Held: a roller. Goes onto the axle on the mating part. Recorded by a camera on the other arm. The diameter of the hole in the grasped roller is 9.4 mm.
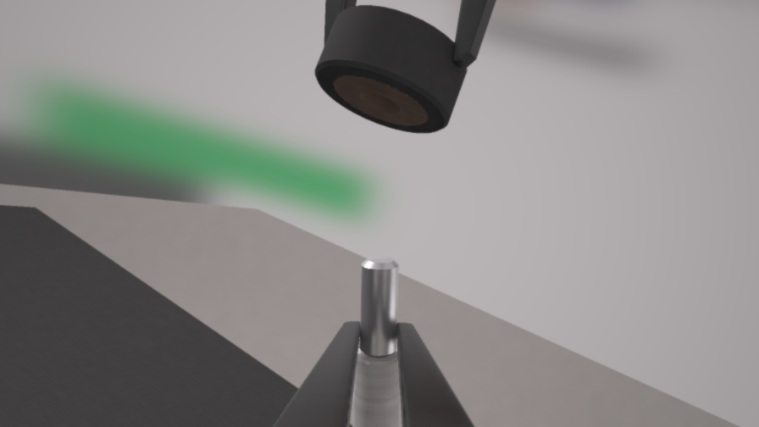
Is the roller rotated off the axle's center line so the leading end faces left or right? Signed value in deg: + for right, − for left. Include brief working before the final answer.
Leading end at (380,103)
10 mm back along its center line: (395,62)
If it were straight, that would be at (381,56)
The difference has a component of 14.5 px right
At about 4.54 px/mm, that's 14.5 / 4.54 = 3.2 mm
Its tail end leans asin(3.2 / 10) = 19° that way, so its leading end points left
Answer: -19

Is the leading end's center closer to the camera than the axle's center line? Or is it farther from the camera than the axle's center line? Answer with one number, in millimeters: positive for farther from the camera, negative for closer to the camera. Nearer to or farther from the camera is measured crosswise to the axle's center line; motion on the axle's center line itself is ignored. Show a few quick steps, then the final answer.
Leading end at (380,103), axle at (380,259)
Gap along the axis ≈ 34.4 mm
Pushed straight on, it lands at (376,255)
Its miss has a component of 3.6 px farther from the camera
Scale that way ≈ 1.01 px/mm
Offset = 3.6 / 1.01 = 3.6 mm
Answer: 3.6

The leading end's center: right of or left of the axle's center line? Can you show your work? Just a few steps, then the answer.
Leading end at (380,103), axle at (380,259)
Gap along the axis ≈ 34.4 mm
Pushed straight on, it lands at (376,255)
Its miss has a component of 4.1 px left
Scale that way ≈ 4.43 px/mm
Offset = 4.1 / 4.43 = 0.9 mm
Answer: Left

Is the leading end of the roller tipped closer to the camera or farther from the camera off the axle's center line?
Closer
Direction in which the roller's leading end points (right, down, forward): [-0.34, 0.93, -0.14]
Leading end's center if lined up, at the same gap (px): (384,101)
